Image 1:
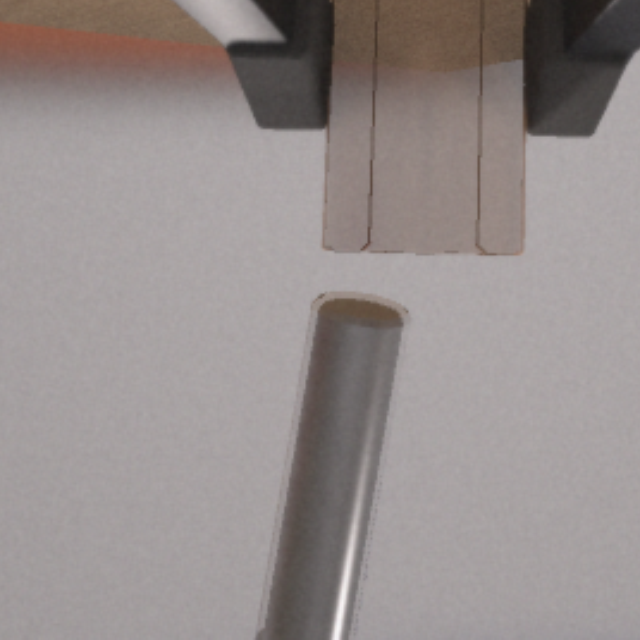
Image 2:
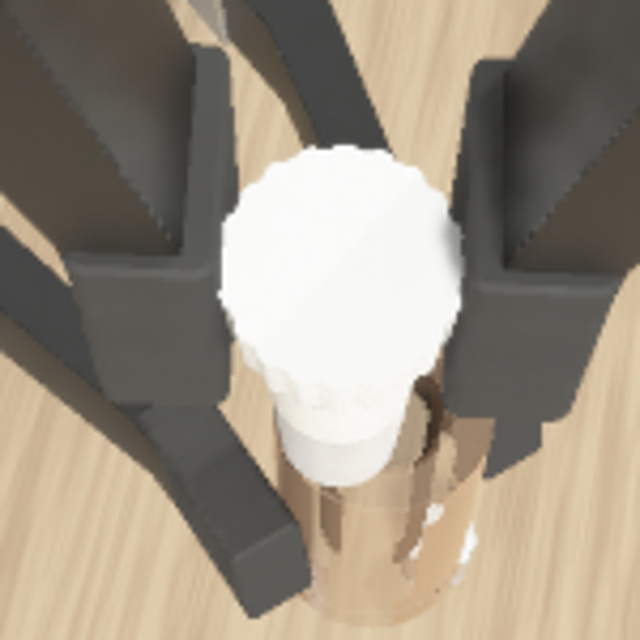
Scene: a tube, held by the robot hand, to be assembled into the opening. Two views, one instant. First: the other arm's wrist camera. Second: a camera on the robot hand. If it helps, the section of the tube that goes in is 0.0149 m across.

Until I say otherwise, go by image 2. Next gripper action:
Swing the tube's tail end 14° to the far side, pivoting on its tip. Shift the tube 5.7 mm right and 6.9 mm to the far side. Then push it straight in.
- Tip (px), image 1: (362, 304)
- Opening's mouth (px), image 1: (423, 252)
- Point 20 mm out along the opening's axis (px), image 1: (419, 394)
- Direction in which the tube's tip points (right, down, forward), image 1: [0.17, -0.98, -0.04]
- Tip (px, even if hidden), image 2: (338, 429)
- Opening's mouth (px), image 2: (384, 405)
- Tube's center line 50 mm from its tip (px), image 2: (339, 372)
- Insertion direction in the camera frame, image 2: [-0.02, 0.44, 0.90]
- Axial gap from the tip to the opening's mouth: 7.8 mm
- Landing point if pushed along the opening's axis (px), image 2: (337, 450)
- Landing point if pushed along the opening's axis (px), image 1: (364, 251)
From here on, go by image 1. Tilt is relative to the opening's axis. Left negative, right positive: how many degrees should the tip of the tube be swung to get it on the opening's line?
-8°
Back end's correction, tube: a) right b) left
a
